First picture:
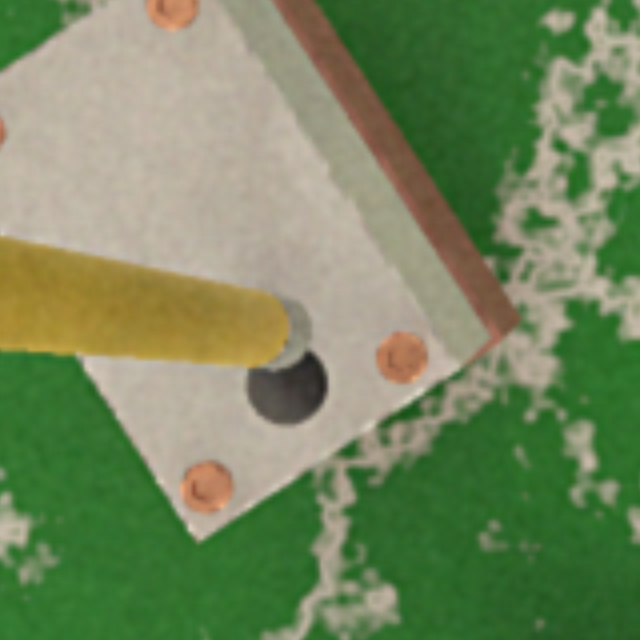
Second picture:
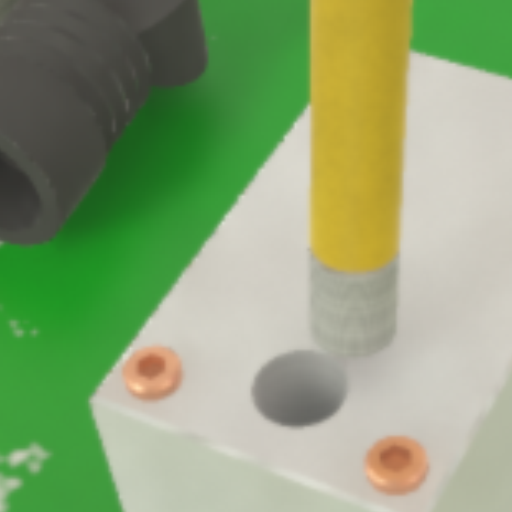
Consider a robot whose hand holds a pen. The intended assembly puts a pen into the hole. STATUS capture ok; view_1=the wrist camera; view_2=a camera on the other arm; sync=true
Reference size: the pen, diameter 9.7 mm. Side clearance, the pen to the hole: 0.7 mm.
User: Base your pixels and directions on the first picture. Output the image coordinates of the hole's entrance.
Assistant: (286, 384)
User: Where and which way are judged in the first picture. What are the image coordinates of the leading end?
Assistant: (277, 332)
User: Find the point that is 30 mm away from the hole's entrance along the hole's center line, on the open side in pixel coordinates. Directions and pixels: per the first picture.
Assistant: (237, 417)
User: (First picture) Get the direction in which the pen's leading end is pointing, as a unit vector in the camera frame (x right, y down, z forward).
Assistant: [0.06, 0.18, 0.98]
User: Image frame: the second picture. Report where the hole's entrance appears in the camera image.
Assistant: (300, 388)
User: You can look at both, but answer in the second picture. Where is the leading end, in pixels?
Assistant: (352, 333)
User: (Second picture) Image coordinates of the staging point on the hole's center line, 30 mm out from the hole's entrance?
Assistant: (269, 203)
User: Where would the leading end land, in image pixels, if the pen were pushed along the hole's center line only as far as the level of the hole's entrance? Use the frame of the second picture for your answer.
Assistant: (355, 357)
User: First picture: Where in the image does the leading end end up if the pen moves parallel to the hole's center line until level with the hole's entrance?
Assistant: (284, 328)
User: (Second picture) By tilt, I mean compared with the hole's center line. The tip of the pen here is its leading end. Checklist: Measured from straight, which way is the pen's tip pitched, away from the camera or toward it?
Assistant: The tip is pitched 5.6° toward the camera.
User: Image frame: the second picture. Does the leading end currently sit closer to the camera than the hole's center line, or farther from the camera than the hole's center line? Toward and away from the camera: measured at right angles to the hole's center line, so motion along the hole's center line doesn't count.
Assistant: Farther
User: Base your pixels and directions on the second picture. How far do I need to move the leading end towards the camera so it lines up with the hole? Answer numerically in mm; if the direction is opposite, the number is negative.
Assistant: +3.2
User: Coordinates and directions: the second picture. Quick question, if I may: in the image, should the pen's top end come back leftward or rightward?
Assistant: It should come back 6.3° leftward.
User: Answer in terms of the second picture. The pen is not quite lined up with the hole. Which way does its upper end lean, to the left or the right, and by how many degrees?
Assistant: To the right, 6.3°
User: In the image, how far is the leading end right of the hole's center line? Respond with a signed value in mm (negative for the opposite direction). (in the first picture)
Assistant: -0.4
